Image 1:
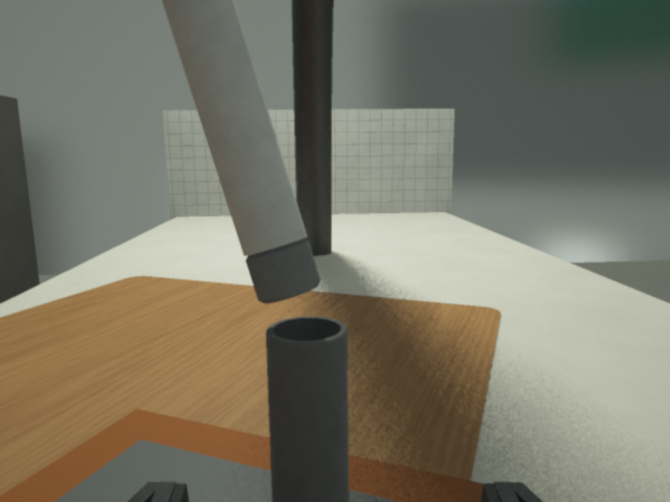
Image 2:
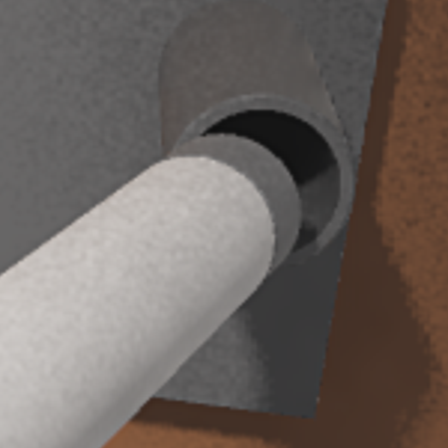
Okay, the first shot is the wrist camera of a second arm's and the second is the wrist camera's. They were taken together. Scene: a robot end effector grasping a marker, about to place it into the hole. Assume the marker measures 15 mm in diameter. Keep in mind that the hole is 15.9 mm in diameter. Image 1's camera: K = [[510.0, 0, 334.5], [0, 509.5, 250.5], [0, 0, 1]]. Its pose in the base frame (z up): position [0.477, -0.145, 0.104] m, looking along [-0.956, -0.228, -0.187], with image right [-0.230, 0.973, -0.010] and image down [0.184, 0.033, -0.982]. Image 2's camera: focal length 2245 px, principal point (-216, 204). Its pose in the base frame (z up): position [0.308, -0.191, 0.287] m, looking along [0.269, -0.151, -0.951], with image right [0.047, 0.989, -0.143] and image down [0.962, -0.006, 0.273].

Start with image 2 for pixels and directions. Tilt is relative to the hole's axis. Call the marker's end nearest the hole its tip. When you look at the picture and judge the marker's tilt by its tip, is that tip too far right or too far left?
The tip is too far right.
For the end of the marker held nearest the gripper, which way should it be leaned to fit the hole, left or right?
right
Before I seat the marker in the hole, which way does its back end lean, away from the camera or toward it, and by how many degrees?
Toward the camera, by 5 degrees.
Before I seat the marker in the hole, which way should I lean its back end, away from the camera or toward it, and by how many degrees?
Away from the camera, by 5 degrees.
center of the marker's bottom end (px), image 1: (290, 294)
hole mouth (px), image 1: (306, 328)
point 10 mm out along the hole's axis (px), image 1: (305, 286)
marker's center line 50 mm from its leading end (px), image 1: (223, 81)
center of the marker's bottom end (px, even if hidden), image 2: (226, 207)
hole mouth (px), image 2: (260, 185)
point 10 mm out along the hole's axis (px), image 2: (266, 212)
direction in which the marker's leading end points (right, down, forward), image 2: [0.43, -0.23, 0.87]
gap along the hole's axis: 8.0 mm
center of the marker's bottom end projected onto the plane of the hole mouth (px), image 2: (223, 185)
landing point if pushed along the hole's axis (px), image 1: (291, 327)
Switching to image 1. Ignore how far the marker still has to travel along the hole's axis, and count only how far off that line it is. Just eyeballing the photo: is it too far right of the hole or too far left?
It's too far left.
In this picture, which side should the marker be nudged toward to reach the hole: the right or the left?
It should be nudged toward the right.
